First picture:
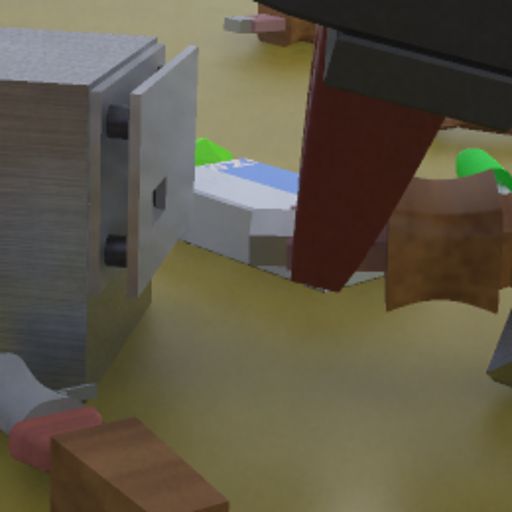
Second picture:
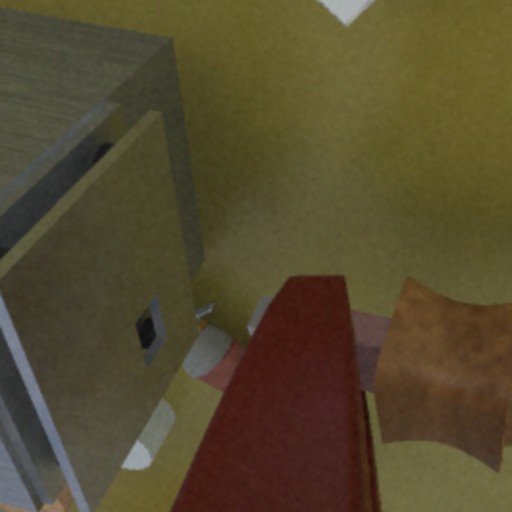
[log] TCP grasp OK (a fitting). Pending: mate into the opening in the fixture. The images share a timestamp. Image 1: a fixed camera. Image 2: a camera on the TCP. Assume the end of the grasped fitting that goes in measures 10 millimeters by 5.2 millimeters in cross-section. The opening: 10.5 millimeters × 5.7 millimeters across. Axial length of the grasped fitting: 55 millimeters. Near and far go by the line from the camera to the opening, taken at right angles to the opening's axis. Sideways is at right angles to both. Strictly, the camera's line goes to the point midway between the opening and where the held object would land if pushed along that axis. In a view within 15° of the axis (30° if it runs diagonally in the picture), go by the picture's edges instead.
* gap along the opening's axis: 15 mm
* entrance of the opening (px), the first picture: [159, 200]
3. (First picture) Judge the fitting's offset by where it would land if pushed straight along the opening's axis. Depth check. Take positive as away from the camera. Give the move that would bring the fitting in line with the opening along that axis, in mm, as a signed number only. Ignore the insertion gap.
-1
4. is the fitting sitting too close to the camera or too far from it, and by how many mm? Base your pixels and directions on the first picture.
too far from the camera, 1 mm
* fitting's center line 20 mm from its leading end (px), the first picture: [379, 238]
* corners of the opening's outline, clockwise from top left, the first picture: [166, 175], [165, 209], [152, 227], [152, 191]
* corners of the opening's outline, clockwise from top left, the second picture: [156, 292], [166, 338], [146, 369], [135, 323]
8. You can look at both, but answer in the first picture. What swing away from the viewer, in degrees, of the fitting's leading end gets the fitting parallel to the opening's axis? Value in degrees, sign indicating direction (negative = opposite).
3
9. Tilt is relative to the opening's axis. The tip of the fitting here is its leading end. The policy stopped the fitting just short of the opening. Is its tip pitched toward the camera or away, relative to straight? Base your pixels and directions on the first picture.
Its tip is pitched toward the camera.
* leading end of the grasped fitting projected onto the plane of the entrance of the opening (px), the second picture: [168, 307]
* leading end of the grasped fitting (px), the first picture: [251, 237]
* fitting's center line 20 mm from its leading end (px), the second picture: [389, 358]
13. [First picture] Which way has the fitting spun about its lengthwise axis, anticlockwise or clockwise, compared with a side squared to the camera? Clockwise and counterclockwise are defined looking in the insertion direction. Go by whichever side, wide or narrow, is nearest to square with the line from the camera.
anticlockwise
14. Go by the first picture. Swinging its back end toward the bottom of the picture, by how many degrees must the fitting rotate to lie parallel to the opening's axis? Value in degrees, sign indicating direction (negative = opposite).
4
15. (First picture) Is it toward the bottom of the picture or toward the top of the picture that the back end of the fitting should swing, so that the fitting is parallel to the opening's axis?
down
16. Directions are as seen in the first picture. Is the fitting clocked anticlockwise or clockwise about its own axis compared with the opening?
anticlockwise
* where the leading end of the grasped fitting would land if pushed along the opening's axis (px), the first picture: [158, 229]
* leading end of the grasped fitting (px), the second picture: [260, 328]
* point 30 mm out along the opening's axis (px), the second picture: [349, 379]
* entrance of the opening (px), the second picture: [151, 331]
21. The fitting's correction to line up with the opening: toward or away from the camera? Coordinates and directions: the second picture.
Toward
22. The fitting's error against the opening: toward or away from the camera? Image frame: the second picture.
Away
